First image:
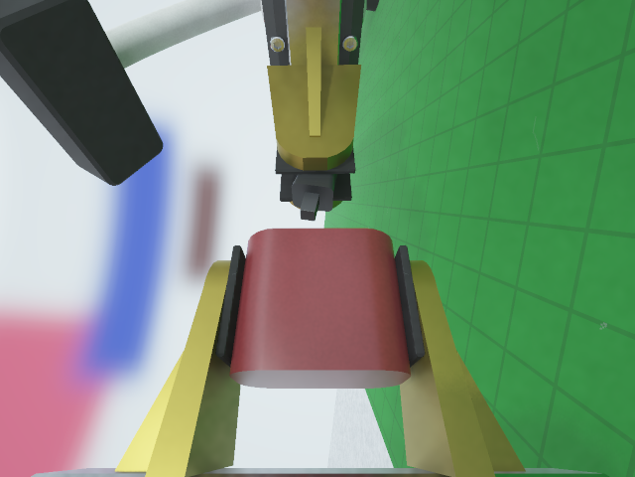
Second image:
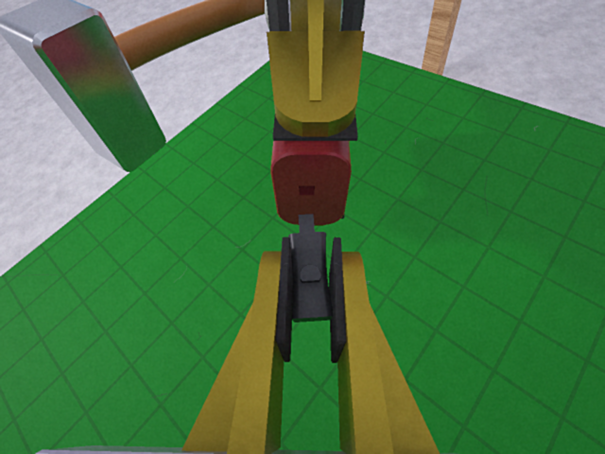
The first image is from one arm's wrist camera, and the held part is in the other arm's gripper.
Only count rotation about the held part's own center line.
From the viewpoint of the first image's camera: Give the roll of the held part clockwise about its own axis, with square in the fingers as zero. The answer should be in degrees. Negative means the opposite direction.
-0.4
